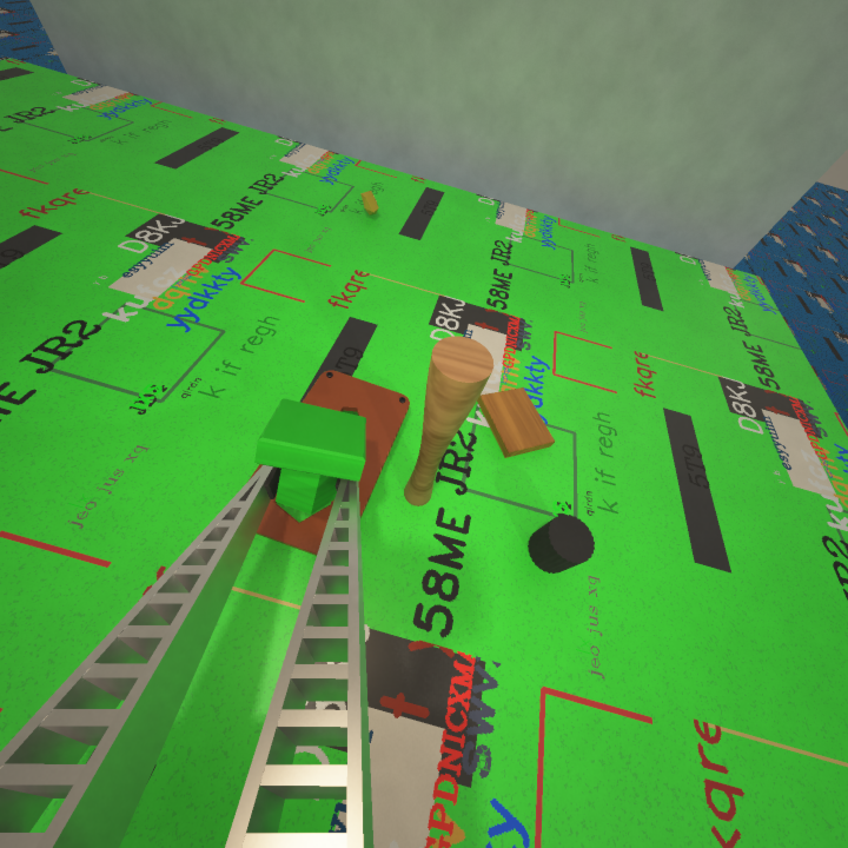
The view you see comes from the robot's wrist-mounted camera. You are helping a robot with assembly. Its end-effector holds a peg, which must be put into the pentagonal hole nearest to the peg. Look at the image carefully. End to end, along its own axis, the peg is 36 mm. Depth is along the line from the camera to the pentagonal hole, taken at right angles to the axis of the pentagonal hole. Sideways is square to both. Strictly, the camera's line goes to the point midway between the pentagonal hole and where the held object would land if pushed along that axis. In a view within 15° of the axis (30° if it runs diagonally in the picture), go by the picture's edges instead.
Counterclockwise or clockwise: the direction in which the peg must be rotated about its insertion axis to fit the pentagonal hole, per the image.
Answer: clockwise

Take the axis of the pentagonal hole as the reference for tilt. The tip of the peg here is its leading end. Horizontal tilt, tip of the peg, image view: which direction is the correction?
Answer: Right

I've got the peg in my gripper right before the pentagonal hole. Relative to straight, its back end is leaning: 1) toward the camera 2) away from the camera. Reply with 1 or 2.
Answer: 2

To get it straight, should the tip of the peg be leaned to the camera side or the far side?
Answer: Lean it 23° to the far side.

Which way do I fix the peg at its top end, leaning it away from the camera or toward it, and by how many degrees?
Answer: Toward the camera, 23°

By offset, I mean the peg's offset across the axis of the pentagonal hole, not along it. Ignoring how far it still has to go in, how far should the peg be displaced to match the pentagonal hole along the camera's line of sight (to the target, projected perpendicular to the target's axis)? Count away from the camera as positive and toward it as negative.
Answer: +8.3 mm

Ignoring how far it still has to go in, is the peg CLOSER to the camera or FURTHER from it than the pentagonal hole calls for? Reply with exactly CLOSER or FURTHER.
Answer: CLOSER
